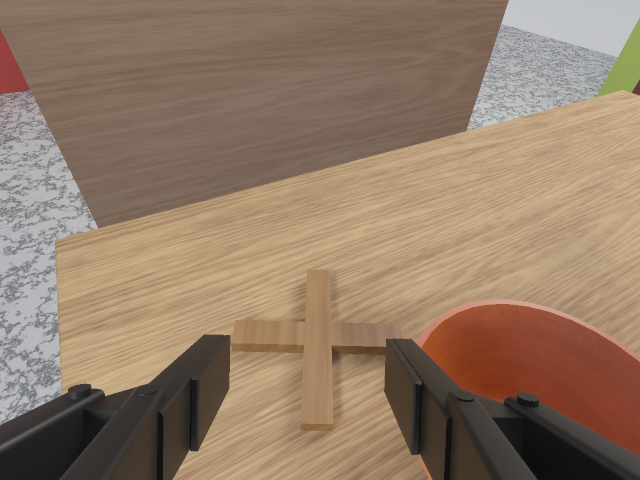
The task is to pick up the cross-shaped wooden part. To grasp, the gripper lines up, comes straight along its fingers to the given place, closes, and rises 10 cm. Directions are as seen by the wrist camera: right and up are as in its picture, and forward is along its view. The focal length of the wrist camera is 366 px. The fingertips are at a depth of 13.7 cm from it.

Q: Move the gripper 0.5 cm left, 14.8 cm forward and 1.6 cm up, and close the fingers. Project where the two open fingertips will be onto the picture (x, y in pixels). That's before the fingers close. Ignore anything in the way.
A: (270, 278) and (345, 280)

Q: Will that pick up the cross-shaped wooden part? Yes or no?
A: Yes
